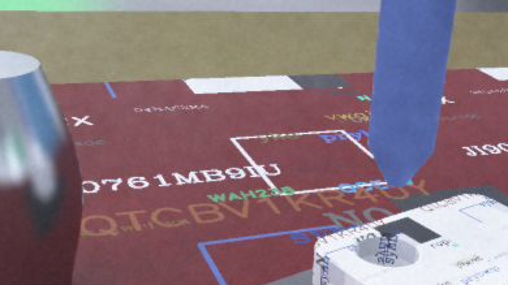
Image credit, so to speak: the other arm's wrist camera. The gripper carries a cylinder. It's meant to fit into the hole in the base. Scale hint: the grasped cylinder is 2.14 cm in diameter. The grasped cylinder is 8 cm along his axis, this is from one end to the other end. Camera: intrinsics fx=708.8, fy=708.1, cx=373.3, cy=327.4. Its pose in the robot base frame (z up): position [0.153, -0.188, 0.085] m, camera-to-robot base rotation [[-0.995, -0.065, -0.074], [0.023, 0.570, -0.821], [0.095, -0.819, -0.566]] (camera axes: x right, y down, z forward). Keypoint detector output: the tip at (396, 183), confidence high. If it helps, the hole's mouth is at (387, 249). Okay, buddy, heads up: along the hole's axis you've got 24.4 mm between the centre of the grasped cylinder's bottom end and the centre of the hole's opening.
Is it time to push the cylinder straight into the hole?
Yes. It's lined up and straight, so slide it straight in.

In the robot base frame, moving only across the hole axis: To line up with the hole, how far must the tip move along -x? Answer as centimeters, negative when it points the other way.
-0.02

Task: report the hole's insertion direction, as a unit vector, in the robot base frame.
[0.00, 0.00, -1.00]

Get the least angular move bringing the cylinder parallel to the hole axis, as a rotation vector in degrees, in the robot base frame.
[0, 0, 0]
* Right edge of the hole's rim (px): (419, 253)
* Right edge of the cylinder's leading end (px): (405, 184)
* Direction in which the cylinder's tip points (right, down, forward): [-0.10, 0.82, 0.57]
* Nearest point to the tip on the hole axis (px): (395, 183)
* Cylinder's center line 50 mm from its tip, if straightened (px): (415, 22)
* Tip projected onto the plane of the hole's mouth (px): (388, 249)
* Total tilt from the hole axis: 0.3°
